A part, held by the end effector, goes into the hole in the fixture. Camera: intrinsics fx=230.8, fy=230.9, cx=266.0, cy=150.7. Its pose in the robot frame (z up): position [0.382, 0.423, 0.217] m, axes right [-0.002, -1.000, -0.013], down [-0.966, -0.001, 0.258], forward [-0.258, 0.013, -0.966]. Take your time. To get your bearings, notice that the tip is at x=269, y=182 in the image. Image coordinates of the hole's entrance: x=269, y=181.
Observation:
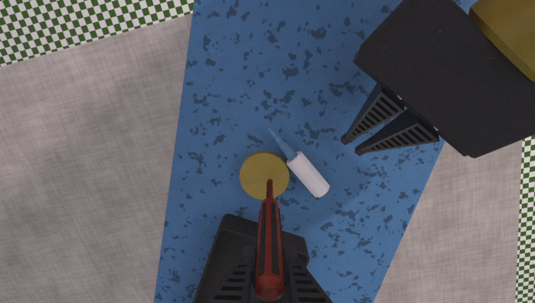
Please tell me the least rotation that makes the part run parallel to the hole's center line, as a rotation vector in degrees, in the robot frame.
[0, 0, 0]

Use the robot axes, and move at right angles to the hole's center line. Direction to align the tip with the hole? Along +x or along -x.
-x

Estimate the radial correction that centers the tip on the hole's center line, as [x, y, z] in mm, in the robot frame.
[-2.3, -0.3, 0.0]

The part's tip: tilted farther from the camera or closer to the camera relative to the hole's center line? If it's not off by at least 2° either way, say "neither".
neither

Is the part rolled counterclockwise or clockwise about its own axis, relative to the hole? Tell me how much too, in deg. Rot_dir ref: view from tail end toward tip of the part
Can't tell exactly from this view: probably between 21° clockwise and 23° counterclockwise. A closer look or another angle would help.

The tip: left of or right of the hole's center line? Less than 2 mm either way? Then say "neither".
neither

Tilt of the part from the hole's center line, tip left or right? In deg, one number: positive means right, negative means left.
0

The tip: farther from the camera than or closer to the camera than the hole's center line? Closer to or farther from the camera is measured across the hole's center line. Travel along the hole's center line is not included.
closer

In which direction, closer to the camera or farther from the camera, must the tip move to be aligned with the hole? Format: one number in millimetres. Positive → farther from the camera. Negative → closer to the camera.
2.3
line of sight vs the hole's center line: 23°
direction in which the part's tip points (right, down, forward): [0.01, -0.26, 0.97]
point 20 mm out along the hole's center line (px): x=269, y=190
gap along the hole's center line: 5.6 mm
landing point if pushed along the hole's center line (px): x=269, y=179
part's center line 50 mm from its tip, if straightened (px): x=269, y=208
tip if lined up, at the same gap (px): x=269, y=184
